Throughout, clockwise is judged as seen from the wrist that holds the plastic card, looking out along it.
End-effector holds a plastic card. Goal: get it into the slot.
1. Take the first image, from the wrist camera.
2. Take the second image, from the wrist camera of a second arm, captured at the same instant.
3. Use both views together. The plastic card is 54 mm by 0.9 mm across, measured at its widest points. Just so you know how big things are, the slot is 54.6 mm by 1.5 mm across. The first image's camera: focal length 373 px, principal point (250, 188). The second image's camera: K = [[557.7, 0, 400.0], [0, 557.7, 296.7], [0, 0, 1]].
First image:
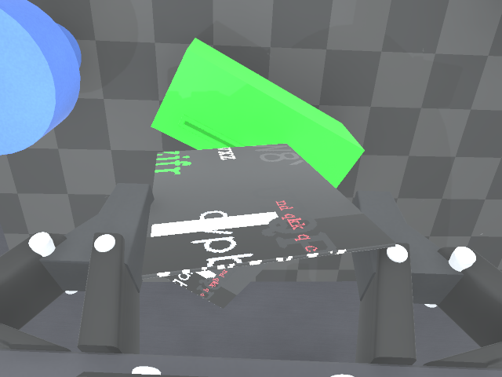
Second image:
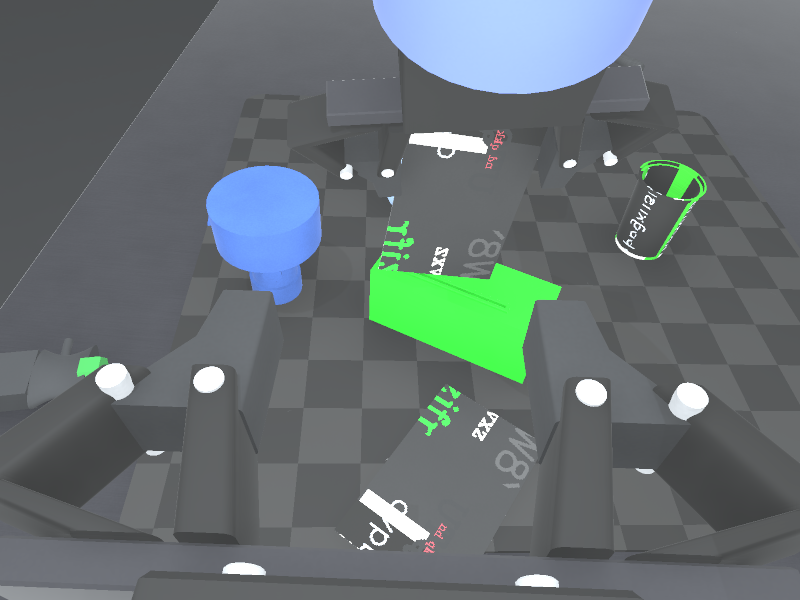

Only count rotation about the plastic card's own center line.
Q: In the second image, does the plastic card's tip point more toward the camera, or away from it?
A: away
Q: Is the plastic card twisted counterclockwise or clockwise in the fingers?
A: counterclockwise
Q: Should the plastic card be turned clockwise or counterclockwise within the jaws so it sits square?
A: clockwise
